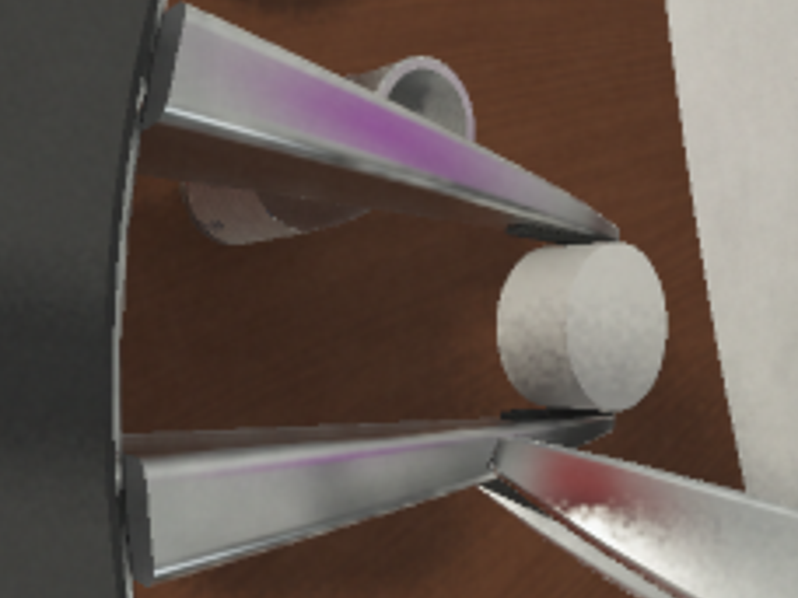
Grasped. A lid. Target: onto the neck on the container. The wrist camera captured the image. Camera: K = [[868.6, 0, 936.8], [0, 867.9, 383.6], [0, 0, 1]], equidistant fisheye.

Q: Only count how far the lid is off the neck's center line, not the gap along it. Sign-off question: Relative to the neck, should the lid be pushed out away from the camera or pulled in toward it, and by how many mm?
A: In toward the camera, 18 mm

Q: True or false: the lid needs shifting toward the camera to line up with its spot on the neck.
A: True

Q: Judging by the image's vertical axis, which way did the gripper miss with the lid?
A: Down

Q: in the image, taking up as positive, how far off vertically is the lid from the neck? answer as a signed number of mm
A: -39 mm

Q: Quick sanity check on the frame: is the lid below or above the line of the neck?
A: Below
